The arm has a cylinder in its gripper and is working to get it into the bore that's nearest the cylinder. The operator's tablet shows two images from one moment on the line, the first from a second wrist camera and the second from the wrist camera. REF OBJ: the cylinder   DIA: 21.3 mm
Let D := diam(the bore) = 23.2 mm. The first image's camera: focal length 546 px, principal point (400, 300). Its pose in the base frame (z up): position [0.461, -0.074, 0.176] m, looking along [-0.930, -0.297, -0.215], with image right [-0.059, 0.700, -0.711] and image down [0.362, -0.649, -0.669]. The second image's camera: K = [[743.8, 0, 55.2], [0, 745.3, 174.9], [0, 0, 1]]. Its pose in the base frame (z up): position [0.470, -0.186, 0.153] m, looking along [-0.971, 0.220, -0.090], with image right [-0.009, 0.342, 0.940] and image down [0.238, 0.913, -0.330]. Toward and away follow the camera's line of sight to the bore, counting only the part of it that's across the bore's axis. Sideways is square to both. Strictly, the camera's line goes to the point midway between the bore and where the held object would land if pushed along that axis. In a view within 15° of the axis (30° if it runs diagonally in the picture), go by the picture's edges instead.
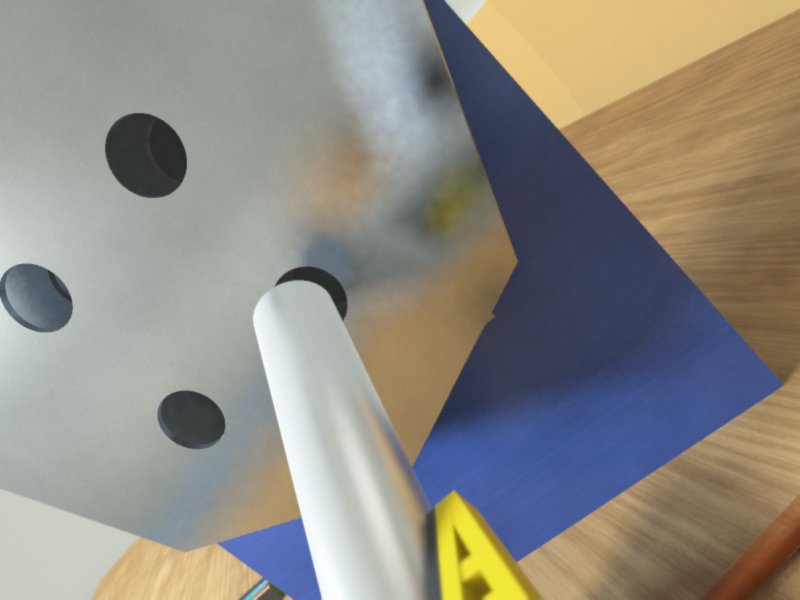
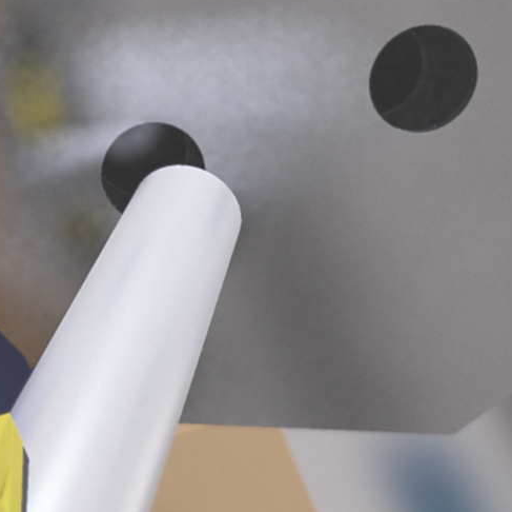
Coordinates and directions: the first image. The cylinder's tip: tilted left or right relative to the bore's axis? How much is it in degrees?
Left, 27°

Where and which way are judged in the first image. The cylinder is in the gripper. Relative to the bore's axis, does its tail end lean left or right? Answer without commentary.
Right

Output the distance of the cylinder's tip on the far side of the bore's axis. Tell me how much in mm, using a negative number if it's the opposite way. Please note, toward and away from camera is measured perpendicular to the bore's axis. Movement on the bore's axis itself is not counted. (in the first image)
-4.6

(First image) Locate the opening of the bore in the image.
(309, 302)

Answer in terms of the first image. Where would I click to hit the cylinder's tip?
(294, 315)

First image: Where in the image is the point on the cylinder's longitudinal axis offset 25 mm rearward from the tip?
(316, 375)

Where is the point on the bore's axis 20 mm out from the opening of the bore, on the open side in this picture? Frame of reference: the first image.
(293, 330)

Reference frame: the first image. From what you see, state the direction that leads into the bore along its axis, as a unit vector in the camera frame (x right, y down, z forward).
[0.06, -0.36, 0.93]

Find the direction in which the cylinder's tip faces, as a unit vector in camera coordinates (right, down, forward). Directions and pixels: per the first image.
[-0.35, -0.53, 0.78]

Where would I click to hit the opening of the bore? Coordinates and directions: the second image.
(153, 173)

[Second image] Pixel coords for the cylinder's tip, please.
(186, 213)

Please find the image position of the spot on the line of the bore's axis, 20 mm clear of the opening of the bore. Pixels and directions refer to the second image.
(165, 197)

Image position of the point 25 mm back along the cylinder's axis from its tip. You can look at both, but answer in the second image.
(152, 290)

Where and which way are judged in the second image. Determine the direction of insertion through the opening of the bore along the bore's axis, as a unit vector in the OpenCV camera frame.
[0.01, -0.24, 0.97]

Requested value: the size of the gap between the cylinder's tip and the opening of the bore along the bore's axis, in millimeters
21.2 mm

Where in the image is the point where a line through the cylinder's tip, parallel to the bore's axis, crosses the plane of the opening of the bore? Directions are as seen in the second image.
(170, 186)

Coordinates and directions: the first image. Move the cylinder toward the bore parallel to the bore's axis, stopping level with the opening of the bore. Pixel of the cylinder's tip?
(311, 287)

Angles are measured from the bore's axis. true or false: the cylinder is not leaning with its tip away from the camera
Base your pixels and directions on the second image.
true

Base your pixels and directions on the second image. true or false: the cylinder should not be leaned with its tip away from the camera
false
